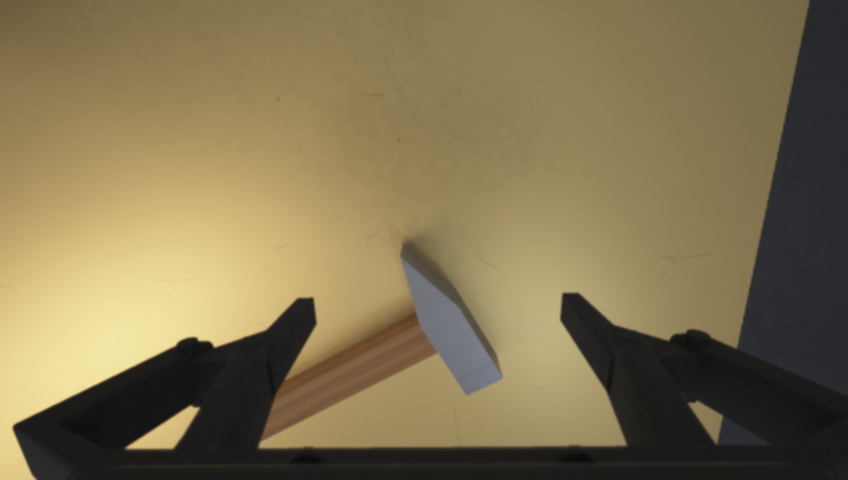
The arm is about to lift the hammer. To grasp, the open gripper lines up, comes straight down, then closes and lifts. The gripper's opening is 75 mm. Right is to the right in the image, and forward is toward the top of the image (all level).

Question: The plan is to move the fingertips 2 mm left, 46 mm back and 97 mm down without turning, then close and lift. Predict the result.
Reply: It's held firmly, and lifts cleanly.

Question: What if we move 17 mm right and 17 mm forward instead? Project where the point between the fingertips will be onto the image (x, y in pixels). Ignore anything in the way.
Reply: (497, 256)

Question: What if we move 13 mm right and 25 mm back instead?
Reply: (476, 377)

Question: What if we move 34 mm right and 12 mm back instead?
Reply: (544, 343)

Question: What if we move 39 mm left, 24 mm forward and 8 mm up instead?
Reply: (294, 241)

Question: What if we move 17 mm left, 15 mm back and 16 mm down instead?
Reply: (388, 324)

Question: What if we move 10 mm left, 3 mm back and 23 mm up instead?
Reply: (398, 362)

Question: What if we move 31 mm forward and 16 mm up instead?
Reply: (439, 222)
